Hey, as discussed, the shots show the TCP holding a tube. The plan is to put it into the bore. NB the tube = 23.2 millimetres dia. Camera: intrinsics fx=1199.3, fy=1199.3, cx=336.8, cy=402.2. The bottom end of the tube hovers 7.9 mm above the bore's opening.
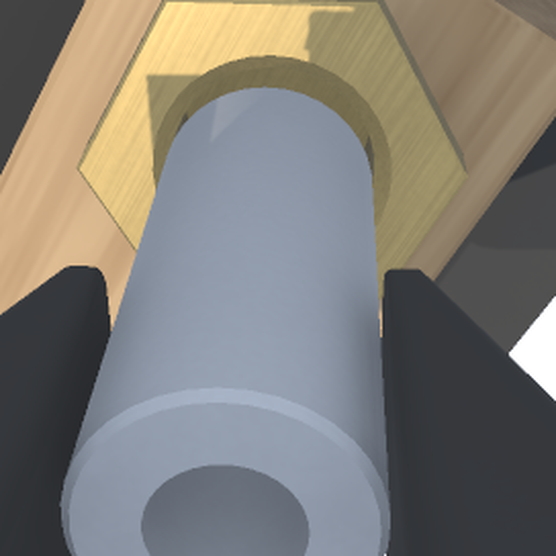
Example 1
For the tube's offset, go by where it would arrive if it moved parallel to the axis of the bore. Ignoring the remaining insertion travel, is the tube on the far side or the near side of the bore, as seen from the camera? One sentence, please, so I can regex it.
It is on the near side.

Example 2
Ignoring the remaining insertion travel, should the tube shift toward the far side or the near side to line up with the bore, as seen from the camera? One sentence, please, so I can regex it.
It should shift toward the far side.

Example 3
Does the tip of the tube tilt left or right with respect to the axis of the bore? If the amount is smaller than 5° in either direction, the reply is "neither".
neither
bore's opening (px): (272, 174)
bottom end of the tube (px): (268, 189)
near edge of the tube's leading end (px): (280, 88)
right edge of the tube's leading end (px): (371, 203)
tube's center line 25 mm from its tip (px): (254, 297)
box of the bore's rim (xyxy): [170, 73, 374, 265]
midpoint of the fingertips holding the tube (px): (247, 346)
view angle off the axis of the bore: 23°
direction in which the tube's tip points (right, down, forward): [0.00, -0.55, 0.83]
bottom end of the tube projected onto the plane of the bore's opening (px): (271, 162)
